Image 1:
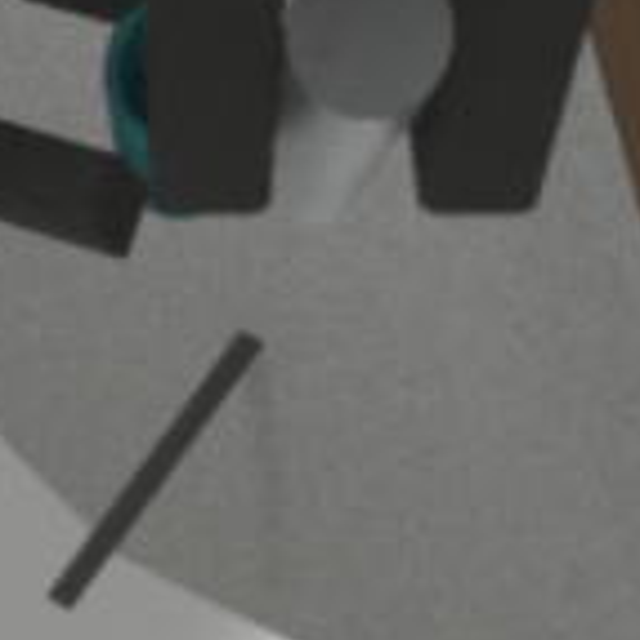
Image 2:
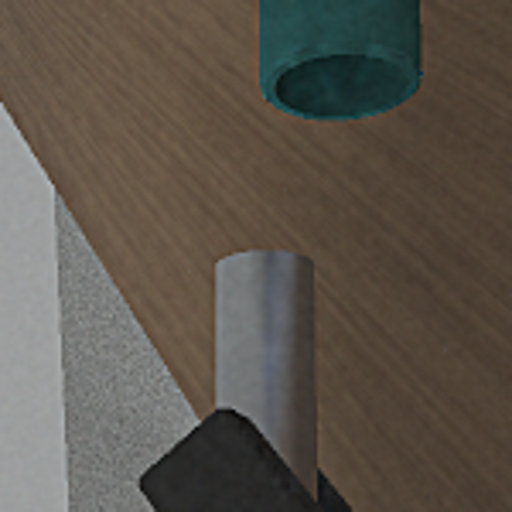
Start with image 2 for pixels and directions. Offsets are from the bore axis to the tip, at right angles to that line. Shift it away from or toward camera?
Toward
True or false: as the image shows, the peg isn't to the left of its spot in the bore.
False
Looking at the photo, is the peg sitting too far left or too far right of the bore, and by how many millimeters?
Too far left, 7.8 mm
